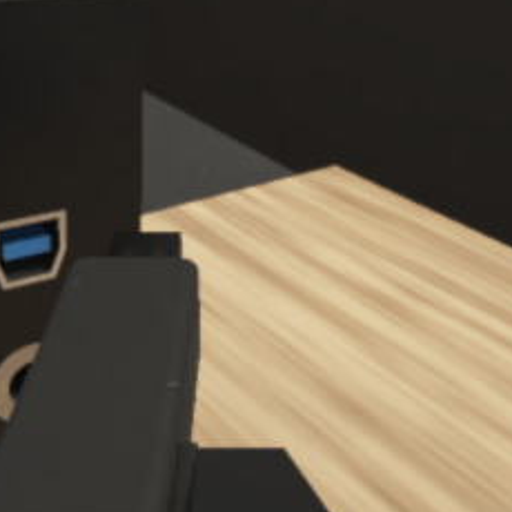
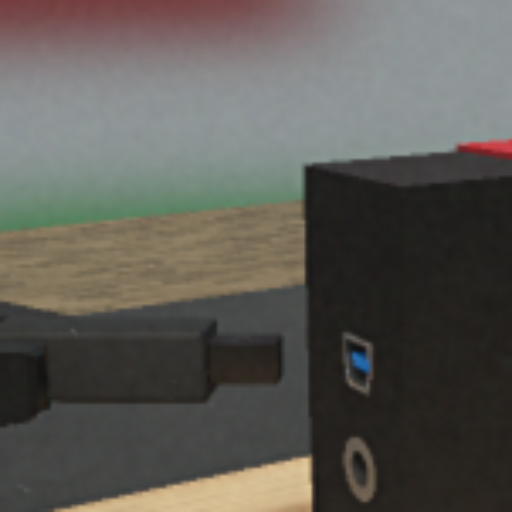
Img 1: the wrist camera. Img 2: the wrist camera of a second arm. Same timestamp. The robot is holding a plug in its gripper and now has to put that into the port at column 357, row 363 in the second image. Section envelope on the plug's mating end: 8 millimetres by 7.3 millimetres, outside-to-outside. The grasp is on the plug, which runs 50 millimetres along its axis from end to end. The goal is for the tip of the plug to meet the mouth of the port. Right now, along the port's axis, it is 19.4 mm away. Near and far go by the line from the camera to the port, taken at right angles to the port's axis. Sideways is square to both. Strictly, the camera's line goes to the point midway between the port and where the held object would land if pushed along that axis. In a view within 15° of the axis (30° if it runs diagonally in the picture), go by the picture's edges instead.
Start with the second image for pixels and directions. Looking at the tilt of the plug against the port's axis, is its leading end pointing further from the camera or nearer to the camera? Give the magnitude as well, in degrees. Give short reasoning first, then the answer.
If it were straight, the plug would be seen about 67° from end-on
It's seen about 98° from end-on
Its rear end leans 98 - 67 = 31° further from the camera, so its leading end points nearer to the camera
Final answer: nearer, 31°
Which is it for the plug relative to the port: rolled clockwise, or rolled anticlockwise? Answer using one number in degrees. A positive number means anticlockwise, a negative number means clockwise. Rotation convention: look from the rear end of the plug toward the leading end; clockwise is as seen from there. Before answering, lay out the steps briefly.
Across its leading end, its midline runs from (279, 338) to (280, 380)
Matched to the port, that would run from (279, 338) to (281, 380)
So it's rolled about 2° anticlockwise
Final answer: 2
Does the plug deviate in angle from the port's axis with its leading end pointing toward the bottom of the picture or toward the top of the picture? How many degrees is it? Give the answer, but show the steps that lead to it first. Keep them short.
Leading end at (280, 359)
30 mm back along its center line: (110, 358)
If it were straight, that would be at (112, 384)
The difference has a component of 27.3 px toward the top of the picture
At about 5.96 px/mm, that's 27.3 / 5.96 = 4.6 mm
Its rear end leans asin(4.6 / 30) = 9° that way, so its leading end points toward the bottom of the picture
Final answer: down, 9°
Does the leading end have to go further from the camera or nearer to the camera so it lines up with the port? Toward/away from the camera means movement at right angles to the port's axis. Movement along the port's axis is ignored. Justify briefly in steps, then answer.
The second image: leading end at (280, 359), port at (357, 363)
The first image: leading end at (149, 258), port at (28, 250)
Let g be the gap along the axis, d the offset away from the second image's camera, and s the offset downward in the second image
s ≈ -2.8 mm
In the second image it looks 12.9 mm out along the axis: 0.89 g + 0.45 d = 12.9
In the first image it looks 10.2 mm across the axis (right is positive): -0.96 d - 0.27 s = 10.2
Solving: g = 19.5 mm, d = -9.8 mm
Final answer: further
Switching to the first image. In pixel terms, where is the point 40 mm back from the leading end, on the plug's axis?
(91, 496)
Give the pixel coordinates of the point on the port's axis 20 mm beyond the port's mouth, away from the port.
(85, 319)
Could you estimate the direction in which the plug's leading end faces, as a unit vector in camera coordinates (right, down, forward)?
[0.00, -0.24, 0.97]
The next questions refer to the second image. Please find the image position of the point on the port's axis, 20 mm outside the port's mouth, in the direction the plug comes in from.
(257, 379)
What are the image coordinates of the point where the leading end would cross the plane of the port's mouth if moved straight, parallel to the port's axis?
(379, 344)
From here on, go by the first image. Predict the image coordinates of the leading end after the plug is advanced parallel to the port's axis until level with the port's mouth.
(87, 200)
